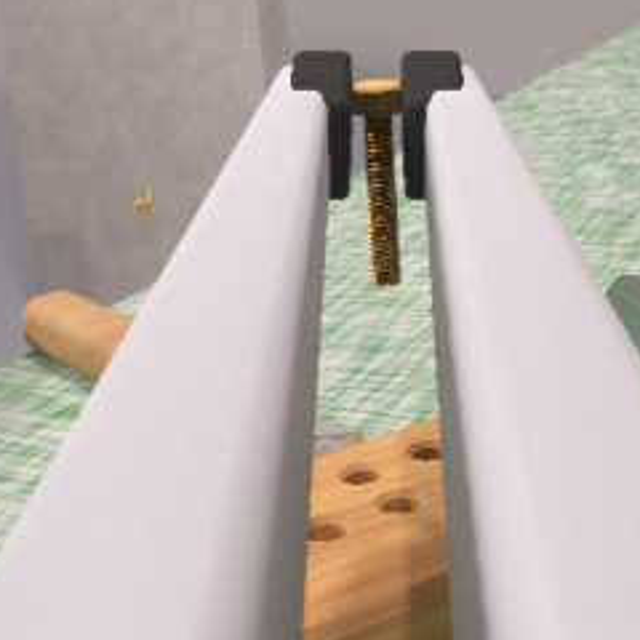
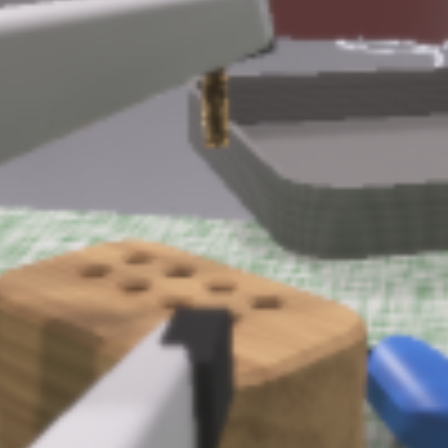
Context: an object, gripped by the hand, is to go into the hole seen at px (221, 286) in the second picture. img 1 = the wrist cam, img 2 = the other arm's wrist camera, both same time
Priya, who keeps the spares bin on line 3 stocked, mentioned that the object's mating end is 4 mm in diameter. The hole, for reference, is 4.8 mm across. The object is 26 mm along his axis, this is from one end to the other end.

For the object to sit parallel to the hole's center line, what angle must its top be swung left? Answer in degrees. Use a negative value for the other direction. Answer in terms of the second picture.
-1
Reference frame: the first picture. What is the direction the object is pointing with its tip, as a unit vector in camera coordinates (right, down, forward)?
[0.05, 0.99, 0.16]
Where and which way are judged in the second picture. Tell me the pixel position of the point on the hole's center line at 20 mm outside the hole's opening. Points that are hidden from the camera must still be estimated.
(219, 170)
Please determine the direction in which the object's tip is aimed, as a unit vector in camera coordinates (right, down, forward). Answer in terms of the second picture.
[-0.02, 0.91, 0.42]
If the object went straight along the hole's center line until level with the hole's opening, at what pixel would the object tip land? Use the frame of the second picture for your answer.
(219, 299)
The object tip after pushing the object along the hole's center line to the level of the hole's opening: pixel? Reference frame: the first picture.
(404, 475)
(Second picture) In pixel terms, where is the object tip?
(216, 145)
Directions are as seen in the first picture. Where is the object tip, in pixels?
(386, 282)
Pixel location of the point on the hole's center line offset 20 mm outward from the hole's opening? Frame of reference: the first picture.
(347, 325)
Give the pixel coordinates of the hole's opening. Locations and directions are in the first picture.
(361, 473)
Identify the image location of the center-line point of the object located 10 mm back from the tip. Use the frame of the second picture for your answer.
(214, 81)
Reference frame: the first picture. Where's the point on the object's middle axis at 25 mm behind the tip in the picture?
(376, 88)
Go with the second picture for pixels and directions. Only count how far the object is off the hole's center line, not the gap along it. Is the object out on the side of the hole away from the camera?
No
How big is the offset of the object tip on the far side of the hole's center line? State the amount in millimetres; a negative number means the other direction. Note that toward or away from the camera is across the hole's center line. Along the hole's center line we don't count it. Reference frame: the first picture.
-1.9
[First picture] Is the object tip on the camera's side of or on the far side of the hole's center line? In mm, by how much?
Camera's side, 1.9 mm
